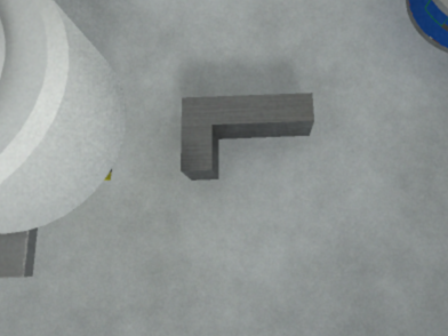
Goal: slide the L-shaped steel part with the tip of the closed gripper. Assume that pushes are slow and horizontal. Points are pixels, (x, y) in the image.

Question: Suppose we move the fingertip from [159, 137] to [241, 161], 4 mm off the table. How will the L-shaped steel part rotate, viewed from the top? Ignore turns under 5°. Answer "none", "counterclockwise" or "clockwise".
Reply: counterclockwise
